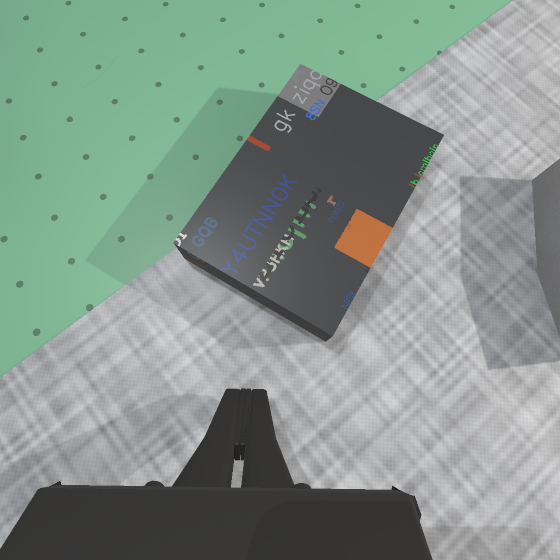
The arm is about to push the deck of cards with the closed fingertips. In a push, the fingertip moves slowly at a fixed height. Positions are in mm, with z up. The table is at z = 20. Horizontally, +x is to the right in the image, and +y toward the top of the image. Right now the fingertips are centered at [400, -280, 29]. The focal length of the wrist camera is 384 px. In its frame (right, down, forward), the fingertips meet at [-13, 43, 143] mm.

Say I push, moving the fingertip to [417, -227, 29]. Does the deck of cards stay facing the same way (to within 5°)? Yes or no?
Yes
